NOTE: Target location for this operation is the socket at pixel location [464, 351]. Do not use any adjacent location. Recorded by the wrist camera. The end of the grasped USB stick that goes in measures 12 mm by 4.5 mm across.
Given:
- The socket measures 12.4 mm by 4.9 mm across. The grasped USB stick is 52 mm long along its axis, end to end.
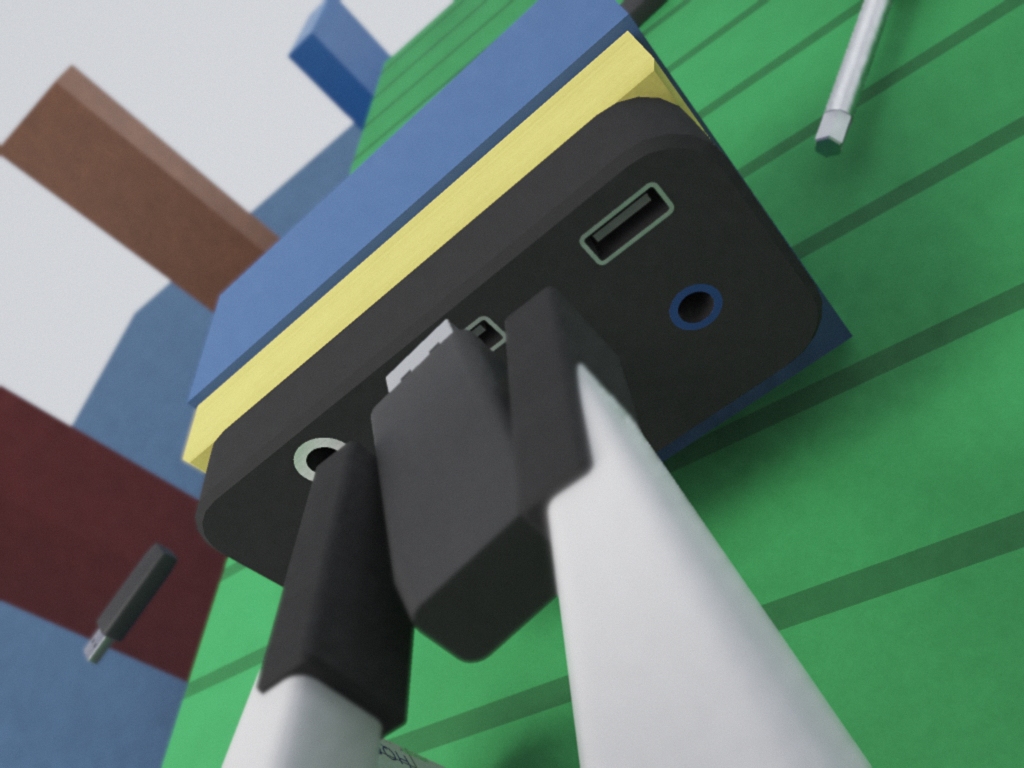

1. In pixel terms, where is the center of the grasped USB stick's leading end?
(427, 358)

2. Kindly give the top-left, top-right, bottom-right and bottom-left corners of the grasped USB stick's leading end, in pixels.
(384, 377), (446, 317), (469, 339), (407, 397)

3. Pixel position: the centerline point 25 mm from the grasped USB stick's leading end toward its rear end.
(454, 438)

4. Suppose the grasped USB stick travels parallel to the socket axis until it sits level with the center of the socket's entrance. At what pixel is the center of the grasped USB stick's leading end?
(423, 313)

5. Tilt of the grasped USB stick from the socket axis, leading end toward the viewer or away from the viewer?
away

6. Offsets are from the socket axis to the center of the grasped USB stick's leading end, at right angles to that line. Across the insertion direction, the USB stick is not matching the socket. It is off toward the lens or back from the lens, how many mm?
Toward the lens, 7.8 mm.

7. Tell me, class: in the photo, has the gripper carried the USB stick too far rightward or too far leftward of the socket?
It has carried it too far leftward.

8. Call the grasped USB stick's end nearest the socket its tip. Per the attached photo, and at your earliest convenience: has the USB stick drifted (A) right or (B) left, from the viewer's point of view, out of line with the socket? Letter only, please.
B

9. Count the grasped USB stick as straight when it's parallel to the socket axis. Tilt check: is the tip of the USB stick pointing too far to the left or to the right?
left

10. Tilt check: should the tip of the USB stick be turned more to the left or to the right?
right
